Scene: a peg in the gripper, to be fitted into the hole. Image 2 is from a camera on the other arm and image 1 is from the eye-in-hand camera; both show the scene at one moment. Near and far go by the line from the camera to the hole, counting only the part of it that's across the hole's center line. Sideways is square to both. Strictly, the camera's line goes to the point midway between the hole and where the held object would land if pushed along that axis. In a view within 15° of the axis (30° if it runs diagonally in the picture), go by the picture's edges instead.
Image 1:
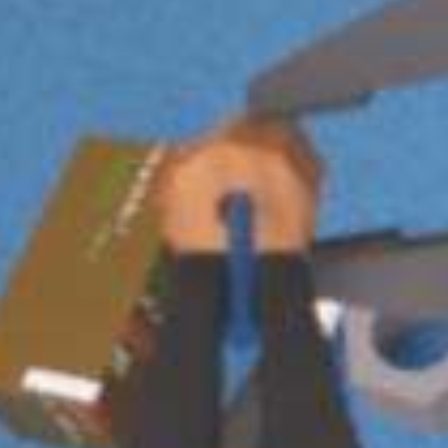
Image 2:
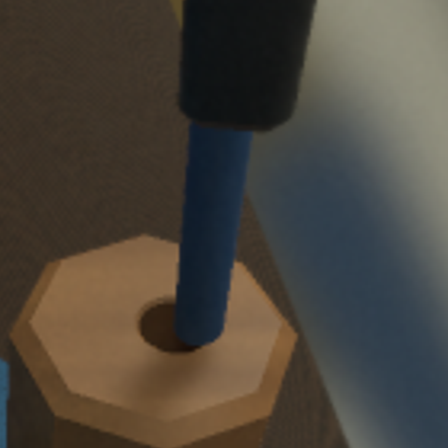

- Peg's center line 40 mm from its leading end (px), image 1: (241, 314)
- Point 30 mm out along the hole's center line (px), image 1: (201, 274)
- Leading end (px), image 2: (198, 325)
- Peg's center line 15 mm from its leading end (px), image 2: (214, 191)
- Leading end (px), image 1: (241, 202)
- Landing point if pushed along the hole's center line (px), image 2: (195, 338)
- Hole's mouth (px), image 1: (235, 211)
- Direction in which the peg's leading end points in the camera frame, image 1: [0.00, -0.27, 0.96]
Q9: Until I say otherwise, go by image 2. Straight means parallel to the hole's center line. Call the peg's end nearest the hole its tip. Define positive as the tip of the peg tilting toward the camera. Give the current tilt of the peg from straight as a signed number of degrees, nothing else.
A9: -8
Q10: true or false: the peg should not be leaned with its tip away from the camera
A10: true
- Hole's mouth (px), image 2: (174, 324)
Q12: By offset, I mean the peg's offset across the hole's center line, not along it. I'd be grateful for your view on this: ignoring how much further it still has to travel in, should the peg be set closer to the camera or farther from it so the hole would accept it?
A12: farther
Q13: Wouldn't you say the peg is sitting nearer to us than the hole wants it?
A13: Yes
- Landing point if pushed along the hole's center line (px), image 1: (242, 199)
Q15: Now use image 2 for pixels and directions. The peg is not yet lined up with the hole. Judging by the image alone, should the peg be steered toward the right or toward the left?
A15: Toward the left
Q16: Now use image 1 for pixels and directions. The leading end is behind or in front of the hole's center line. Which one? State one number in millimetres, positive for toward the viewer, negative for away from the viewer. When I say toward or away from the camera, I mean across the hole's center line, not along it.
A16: 2.2
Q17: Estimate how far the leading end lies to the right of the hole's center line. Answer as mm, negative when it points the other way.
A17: 0.1
